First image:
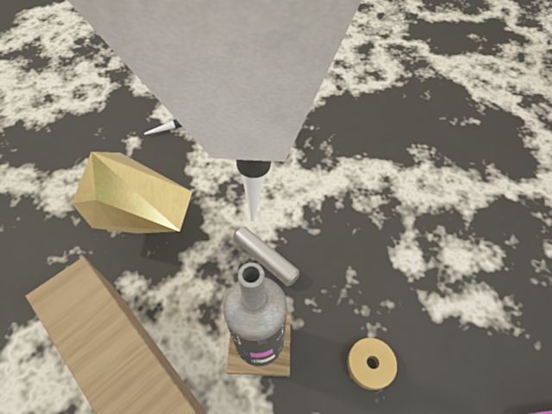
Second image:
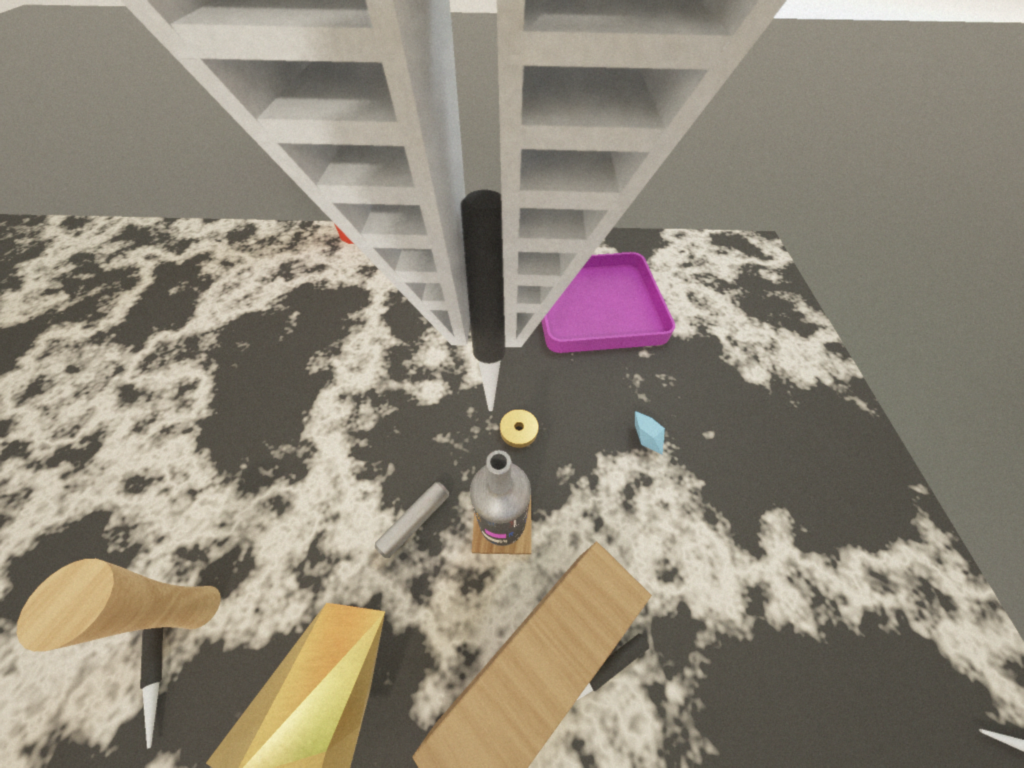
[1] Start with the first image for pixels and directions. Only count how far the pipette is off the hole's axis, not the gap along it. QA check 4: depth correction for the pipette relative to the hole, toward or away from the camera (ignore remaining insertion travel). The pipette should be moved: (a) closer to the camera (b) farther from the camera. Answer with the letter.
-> a

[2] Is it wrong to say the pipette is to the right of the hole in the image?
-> No

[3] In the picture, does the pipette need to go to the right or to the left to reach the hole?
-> It needs to go to the left.

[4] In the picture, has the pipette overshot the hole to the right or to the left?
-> It has overshot to the right.

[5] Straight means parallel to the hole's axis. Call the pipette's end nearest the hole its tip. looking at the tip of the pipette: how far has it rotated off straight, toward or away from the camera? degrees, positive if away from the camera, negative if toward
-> +2°

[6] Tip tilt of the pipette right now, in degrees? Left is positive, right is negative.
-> +3°

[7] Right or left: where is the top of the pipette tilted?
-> right
